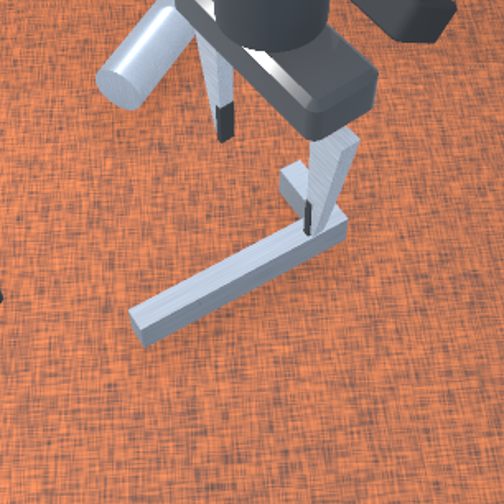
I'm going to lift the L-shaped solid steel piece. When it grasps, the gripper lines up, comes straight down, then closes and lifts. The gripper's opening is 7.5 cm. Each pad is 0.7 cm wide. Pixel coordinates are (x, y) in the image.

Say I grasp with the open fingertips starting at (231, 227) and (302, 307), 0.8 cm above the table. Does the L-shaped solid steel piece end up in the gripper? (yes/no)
yes
